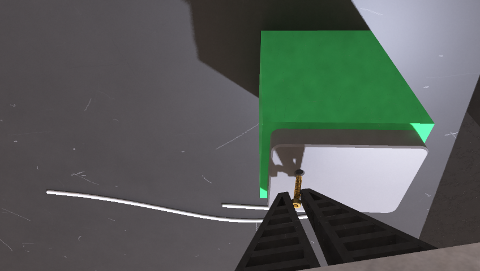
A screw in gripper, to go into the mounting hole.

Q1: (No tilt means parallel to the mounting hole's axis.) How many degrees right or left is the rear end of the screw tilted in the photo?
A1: 11° left.
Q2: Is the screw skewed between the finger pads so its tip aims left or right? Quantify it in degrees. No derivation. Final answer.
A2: 19° right
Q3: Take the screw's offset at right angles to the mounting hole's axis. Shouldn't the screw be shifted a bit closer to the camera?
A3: Yes
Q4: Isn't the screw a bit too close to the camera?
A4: No
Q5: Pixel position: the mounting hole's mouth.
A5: [299, 172]
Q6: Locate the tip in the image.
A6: [299, 177]
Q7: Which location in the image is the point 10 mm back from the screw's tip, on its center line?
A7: [297, 193]
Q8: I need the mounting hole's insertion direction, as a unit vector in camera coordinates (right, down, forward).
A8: [0.04, -0.67, 0.74]
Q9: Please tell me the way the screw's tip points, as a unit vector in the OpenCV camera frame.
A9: [0.23, -0.68, 0.69]
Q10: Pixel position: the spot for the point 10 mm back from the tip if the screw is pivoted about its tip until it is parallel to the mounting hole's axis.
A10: [301, 193]
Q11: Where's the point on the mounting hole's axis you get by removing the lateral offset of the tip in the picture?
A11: [299, 173]
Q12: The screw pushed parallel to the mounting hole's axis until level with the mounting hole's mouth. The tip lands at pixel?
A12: [299, 176]
